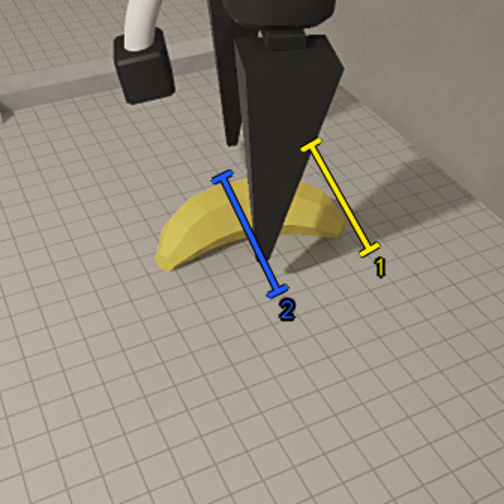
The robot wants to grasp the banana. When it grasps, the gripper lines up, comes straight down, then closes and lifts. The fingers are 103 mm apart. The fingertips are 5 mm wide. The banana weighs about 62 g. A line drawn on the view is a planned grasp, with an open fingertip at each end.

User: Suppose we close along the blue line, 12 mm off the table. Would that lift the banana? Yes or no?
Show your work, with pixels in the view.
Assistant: Open fingertips: (222, 176) and (277, 291)
Way in: clear.
The fingers overlap it by 17 mm from their tips.
Width at the pads: 34 mm
Once gripped, the pads press on it head-on.
Weight: about 62 g
Center of mass: (247, 215), 10 mm horizontally from the middle of where it's gripped
The pads can hold that.
Answer: Yes
